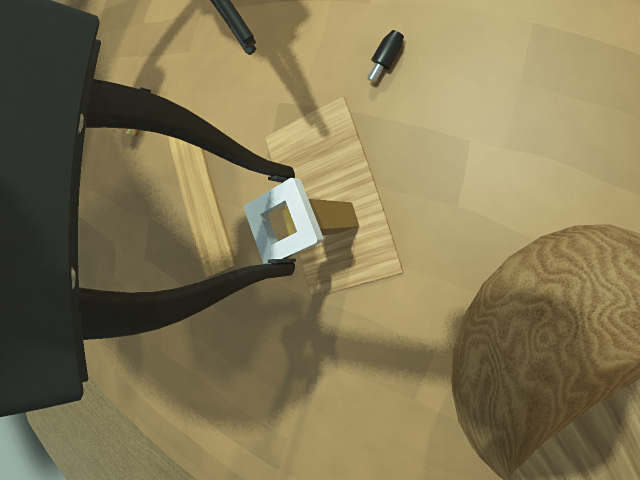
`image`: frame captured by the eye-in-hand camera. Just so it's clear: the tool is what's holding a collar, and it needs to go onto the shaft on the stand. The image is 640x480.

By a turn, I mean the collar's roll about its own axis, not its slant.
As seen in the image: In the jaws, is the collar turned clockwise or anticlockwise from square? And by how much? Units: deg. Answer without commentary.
22° anticlockwise
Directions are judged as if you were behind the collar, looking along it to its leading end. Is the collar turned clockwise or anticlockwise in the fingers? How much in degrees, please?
22° anticlockwise
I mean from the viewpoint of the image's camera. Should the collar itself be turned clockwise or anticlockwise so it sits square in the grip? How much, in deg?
22° clockwise
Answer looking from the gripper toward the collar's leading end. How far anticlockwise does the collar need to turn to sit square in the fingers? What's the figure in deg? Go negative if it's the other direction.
-22
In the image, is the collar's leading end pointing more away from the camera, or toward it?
away
